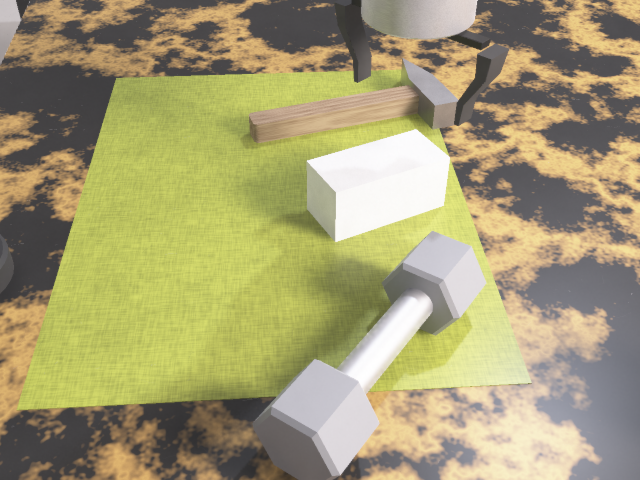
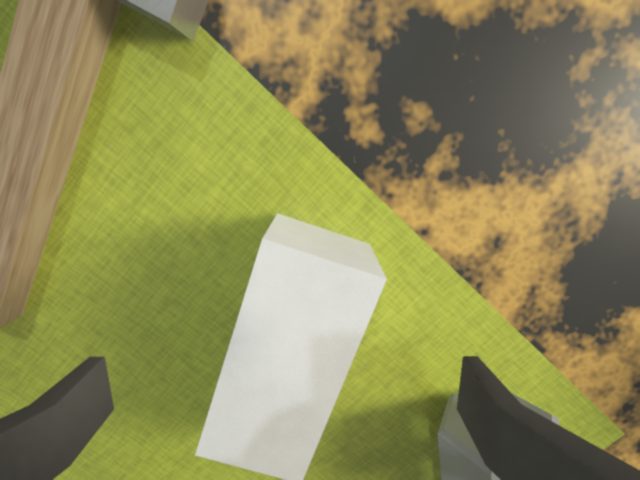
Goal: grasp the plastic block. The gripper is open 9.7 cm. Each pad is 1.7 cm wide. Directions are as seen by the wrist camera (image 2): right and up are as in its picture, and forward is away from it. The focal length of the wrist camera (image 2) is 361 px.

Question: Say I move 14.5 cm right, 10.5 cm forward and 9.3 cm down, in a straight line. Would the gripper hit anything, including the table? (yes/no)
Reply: yes

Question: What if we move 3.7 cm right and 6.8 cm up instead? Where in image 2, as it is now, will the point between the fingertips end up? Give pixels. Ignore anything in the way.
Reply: (418, 139)

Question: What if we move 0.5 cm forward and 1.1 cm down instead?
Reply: (286, 415)

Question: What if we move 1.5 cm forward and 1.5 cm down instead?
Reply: (289, 411)

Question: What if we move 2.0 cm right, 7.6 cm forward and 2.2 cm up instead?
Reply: (340, 277)

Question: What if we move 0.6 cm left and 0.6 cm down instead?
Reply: (264, 404)

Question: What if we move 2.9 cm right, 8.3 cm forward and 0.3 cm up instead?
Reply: (358, 313)

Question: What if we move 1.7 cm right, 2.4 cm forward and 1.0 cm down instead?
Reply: (340, 384)

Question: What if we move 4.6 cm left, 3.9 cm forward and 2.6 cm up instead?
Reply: (174, 275)
